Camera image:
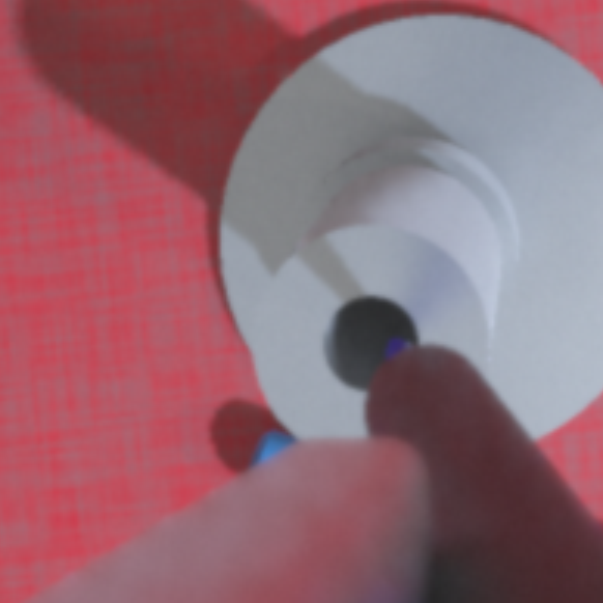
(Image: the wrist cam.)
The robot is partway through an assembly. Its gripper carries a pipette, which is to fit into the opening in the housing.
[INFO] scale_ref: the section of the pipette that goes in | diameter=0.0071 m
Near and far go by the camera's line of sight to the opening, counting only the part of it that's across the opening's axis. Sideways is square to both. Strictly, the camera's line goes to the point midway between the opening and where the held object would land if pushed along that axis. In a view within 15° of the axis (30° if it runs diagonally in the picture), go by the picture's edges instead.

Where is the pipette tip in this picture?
(395, 345)

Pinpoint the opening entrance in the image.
(371, 344)

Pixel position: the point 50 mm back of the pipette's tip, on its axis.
(443, 443)

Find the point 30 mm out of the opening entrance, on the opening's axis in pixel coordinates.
(330, 445)

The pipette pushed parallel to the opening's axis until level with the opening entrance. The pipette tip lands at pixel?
(397, 341)

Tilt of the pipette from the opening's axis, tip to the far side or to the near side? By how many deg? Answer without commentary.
Far side, 10 degrees

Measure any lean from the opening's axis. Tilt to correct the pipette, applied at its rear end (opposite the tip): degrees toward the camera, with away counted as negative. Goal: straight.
-10°

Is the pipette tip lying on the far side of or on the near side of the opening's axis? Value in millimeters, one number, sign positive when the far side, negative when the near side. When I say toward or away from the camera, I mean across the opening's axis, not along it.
-1

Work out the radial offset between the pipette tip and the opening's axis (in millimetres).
3 mm
